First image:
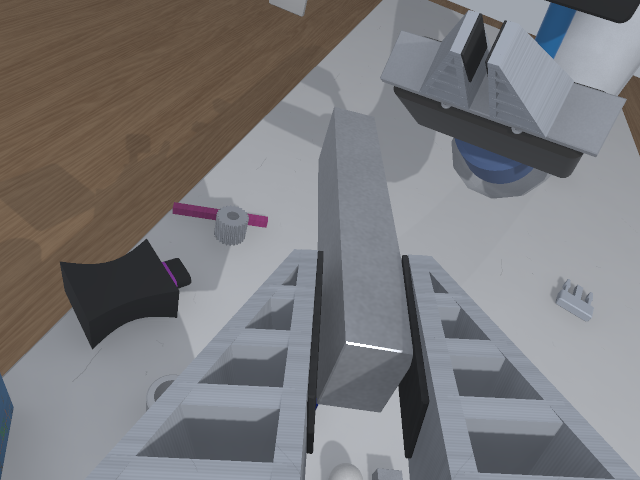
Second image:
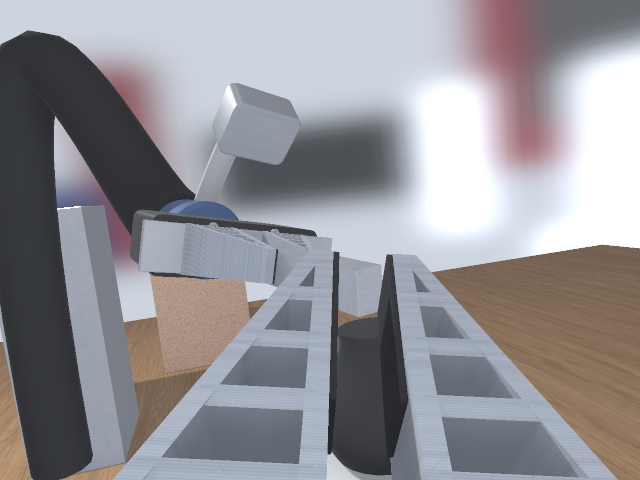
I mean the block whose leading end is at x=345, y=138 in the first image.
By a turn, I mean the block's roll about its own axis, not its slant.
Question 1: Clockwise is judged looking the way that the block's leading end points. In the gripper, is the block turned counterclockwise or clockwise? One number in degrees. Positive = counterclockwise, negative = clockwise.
-13

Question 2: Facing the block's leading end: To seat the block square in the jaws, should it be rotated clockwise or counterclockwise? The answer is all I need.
Clockwise

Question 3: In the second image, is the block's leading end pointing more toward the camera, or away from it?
Toward

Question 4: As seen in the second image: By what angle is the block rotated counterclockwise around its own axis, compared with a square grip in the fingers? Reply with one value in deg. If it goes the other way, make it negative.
13
